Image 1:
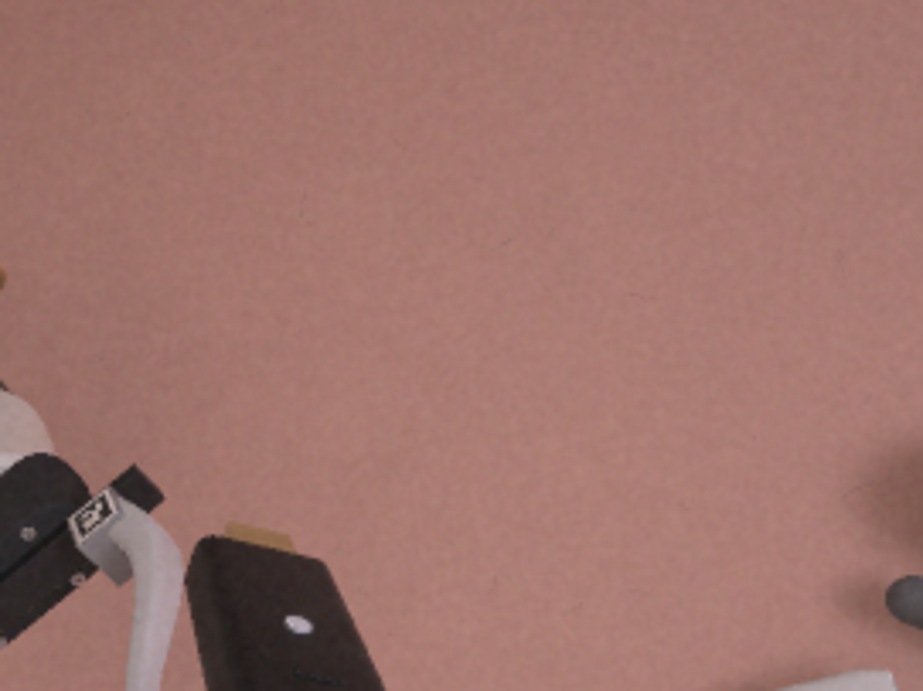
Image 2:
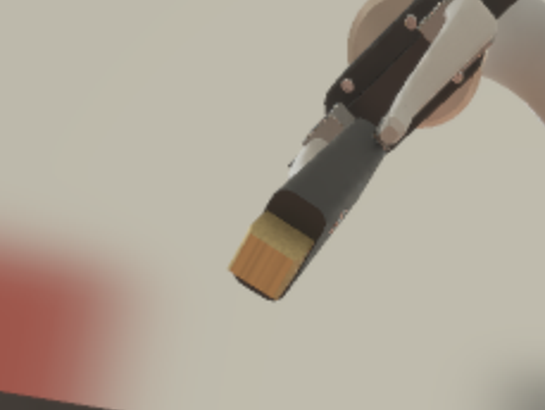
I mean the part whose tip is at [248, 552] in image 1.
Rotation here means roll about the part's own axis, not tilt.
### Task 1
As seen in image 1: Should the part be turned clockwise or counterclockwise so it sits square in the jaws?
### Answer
Counterclockwise
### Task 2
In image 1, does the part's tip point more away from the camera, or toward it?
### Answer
Away
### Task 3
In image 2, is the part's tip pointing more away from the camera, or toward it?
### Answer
Toward
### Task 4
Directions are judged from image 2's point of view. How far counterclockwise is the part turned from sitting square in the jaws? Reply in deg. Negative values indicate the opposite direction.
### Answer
14
